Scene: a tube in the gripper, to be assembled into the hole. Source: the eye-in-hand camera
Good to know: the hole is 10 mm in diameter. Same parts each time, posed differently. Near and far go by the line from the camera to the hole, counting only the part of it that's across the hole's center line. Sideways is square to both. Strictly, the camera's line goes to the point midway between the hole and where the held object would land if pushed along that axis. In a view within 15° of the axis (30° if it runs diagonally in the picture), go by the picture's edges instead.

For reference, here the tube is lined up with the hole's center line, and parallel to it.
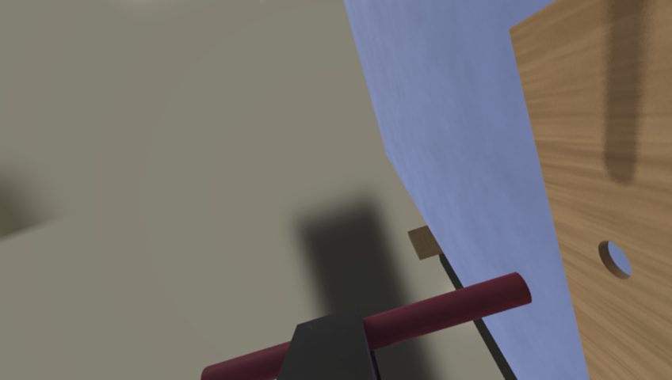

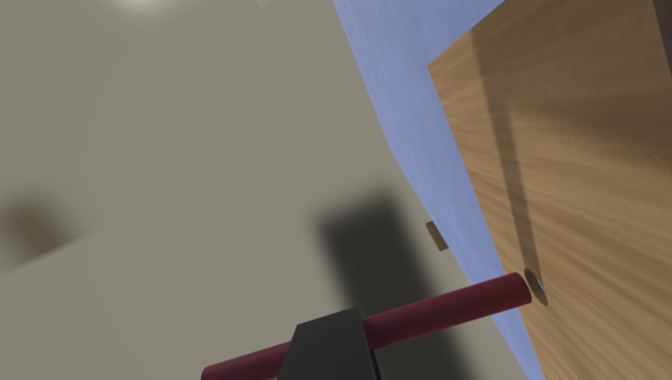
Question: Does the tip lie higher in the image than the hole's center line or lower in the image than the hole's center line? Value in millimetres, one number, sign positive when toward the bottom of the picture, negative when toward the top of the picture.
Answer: -0.8
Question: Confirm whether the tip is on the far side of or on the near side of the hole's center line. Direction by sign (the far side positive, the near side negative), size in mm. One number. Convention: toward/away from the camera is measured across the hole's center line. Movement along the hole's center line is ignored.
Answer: -1.6
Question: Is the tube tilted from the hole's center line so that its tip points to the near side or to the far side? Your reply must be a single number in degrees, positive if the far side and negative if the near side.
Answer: 5
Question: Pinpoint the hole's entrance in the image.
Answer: (535, 286)

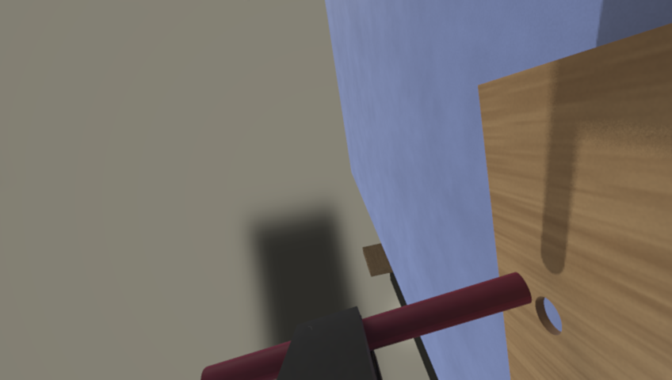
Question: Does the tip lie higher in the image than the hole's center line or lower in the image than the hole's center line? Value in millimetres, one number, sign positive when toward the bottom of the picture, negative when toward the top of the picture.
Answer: -7.8
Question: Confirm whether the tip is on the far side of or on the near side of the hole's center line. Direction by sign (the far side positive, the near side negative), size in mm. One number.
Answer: -7.0
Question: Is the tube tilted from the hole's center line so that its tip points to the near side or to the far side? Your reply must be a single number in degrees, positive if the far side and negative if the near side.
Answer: -9
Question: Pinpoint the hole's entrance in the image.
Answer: (547, 315)

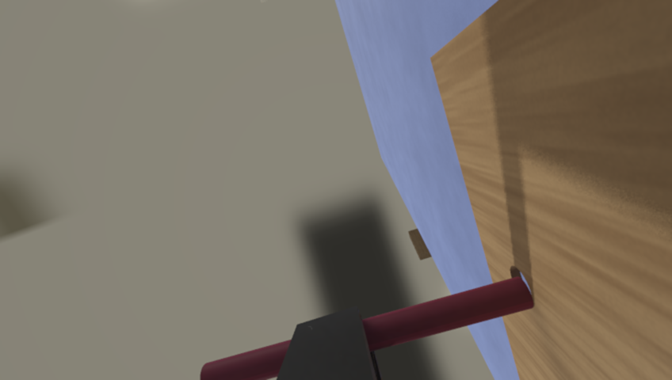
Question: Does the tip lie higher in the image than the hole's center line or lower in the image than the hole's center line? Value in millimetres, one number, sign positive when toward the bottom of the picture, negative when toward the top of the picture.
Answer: 2.0
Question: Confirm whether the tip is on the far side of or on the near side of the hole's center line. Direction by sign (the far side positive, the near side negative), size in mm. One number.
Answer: -0.7
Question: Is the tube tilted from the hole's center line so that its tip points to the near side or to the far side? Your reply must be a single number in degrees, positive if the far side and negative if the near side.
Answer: 1
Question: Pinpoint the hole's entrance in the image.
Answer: (520, 284)

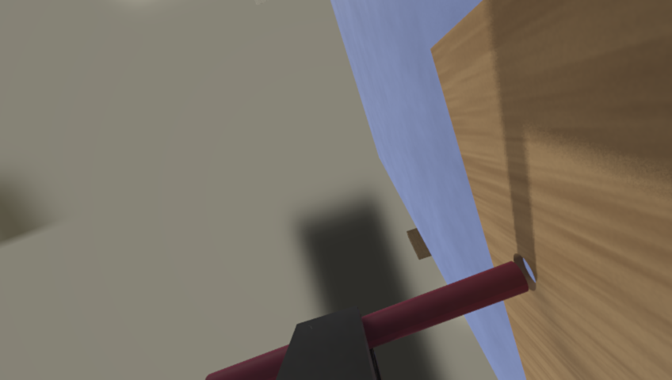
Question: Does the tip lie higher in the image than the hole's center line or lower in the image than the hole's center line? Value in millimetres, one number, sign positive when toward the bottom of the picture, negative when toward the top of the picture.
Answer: 0.6
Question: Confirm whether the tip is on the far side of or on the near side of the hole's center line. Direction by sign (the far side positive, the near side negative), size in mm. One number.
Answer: -2.0
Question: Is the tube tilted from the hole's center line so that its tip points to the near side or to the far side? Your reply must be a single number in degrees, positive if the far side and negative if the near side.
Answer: -1
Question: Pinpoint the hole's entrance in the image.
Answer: (524, 271)

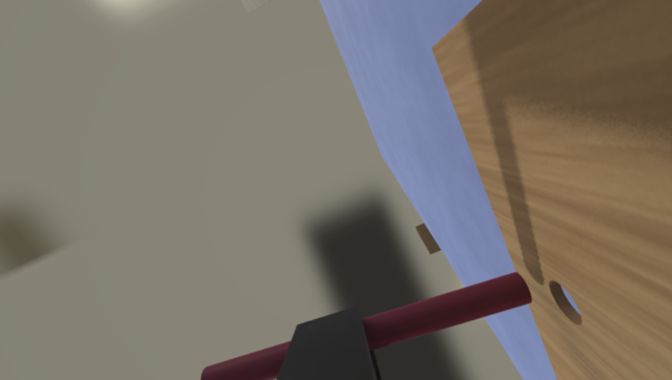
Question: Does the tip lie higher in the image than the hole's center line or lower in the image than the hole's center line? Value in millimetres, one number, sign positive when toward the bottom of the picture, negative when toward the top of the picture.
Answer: -6.1
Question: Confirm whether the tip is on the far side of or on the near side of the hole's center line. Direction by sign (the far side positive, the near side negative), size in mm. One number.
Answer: 9.7
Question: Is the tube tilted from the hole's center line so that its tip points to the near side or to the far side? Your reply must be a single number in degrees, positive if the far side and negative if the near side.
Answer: 3
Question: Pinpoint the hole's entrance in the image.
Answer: (564, 302)

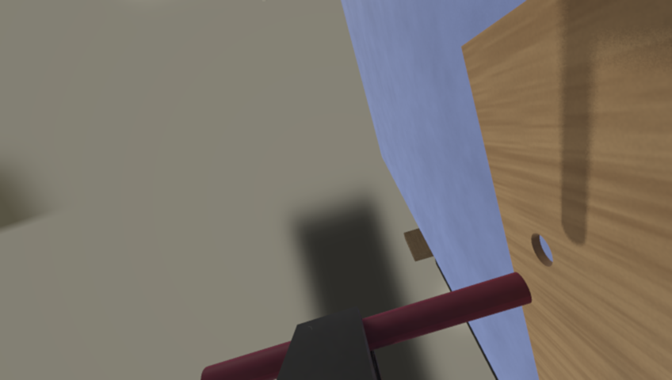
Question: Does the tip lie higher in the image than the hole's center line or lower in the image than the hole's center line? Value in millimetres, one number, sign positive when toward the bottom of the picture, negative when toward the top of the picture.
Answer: 7.8
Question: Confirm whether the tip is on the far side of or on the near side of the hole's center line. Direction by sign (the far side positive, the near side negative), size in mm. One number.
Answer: -9.8
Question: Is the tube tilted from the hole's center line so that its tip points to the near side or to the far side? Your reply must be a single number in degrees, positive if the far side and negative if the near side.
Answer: -1
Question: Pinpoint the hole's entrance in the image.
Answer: (541, 249)

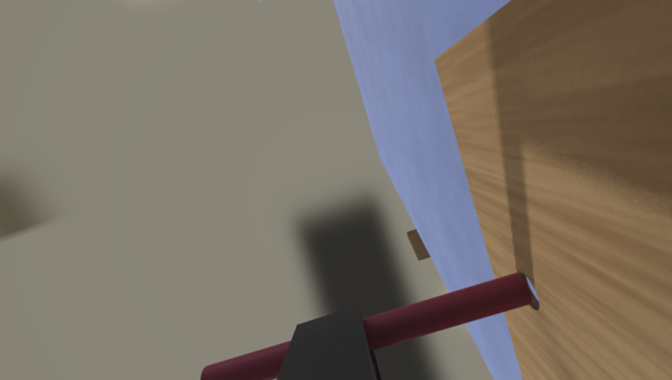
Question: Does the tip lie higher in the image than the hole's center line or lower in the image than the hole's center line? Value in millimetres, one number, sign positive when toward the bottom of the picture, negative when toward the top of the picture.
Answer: -0.7
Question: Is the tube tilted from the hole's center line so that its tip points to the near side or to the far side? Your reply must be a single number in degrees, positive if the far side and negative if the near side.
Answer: 0
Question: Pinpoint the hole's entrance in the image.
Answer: (527, 290)
